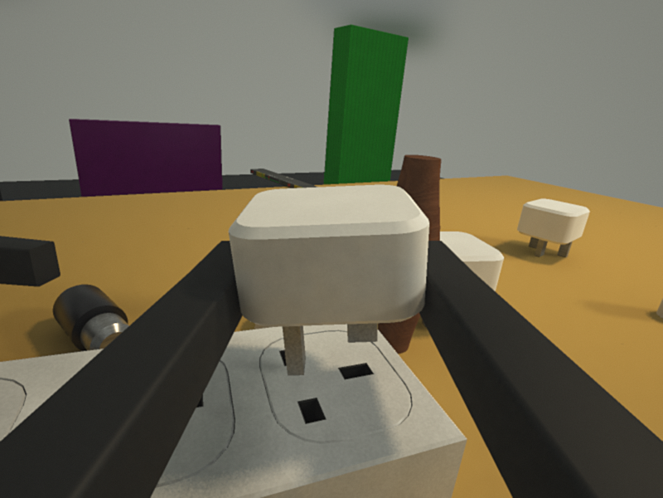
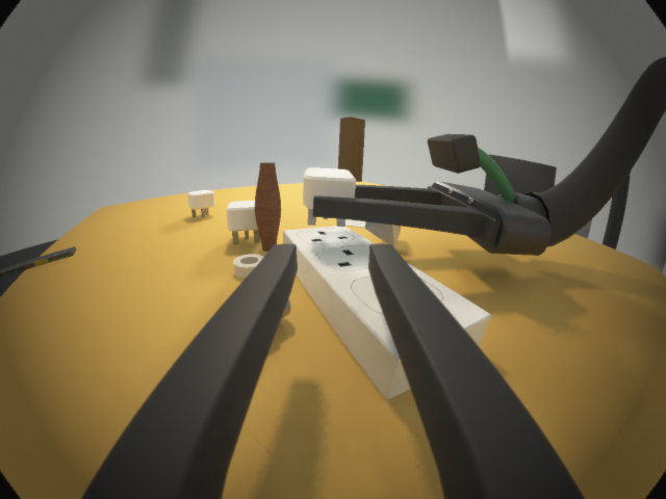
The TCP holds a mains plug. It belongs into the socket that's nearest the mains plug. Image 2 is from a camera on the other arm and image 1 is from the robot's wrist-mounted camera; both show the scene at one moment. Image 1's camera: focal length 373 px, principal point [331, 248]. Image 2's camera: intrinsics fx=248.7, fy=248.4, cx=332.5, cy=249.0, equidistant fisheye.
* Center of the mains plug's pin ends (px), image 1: [334, 339]
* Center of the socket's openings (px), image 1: [331, 375]
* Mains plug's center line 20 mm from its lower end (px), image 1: [331, 274]
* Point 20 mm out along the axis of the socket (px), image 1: [337, 314]
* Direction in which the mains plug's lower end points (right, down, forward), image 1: [0.04, 0.93, 0.38]
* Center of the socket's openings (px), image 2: [325, 235]
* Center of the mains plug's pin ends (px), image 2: [325, 221]
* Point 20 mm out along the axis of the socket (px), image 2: [326, 211]
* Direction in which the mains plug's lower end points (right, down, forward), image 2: [-0.07, 0.89, 0.45]
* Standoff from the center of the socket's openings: 12.0 mm
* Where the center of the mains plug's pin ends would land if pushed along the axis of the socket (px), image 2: [325, 235]
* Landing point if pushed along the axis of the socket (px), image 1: [331, 375]
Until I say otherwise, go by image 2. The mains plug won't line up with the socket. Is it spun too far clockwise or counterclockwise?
It's spun 19.8° too far clockwise.
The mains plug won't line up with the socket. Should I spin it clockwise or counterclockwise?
Spin it 19.8° counterclockwise.
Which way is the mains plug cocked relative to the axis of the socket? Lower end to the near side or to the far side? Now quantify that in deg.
6.7° to the far side
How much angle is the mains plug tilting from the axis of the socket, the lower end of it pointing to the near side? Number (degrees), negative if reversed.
-6.7
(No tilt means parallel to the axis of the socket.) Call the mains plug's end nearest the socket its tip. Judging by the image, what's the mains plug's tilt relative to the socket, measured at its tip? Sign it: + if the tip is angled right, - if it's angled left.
-1.7°
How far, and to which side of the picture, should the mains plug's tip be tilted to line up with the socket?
1.7° to the right
